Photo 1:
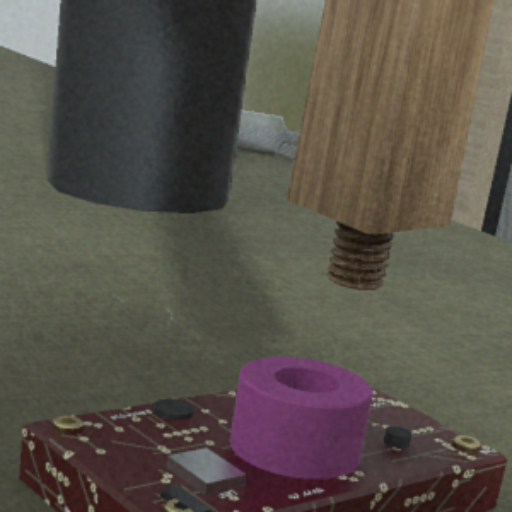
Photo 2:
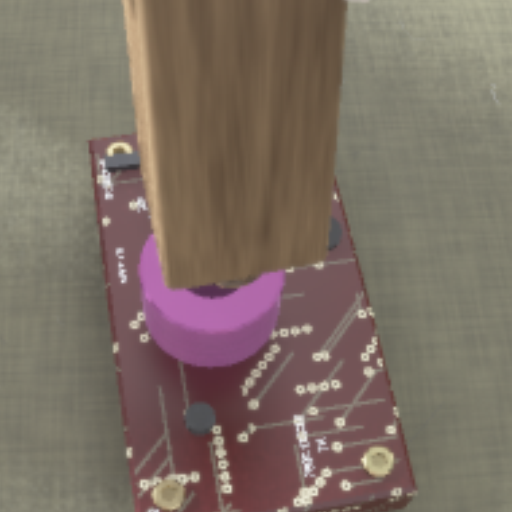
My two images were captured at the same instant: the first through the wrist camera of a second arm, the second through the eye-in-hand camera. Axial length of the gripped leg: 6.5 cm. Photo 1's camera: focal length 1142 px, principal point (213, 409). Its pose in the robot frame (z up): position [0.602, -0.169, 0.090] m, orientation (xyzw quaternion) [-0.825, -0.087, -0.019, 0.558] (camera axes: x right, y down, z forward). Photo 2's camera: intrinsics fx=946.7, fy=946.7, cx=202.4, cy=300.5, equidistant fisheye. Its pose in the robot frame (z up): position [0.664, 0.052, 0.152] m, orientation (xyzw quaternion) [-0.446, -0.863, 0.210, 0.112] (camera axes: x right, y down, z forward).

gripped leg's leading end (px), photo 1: (354, 280)
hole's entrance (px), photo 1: (306, 379)
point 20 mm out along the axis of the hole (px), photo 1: (326, 264)
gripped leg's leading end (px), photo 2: (232, 258)
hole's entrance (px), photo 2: (212, 266)
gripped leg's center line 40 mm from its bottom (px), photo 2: (227, 52)
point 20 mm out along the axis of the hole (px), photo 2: (214, 193)
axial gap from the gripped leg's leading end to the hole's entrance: 16.4 mm
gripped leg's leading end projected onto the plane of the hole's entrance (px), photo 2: (228, 313)
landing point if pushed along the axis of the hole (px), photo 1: (338, 371)
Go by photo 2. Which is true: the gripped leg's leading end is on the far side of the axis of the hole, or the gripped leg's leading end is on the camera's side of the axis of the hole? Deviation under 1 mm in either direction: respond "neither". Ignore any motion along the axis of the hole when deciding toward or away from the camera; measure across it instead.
camera's side
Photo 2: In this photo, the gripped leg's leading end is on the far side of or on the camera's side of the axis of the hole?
camera's side
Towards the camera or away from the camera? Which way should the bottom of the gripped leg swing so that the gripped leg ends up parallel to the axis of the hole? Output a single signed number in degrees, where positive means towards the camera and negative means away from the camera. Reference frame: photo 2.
-1
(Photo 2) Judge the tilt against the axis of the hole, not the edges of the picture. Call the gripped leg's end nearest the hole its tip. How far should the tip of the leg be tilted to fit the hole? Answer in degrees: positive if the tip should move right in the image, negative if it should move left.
-2°
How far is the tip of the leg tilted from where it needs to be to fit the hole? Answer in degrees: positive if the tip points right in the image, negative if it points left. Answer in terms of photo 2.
+2°
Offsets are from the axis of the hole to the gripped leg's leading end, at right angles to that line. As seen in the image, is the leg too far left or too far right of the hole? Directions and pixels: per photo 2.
Too far right
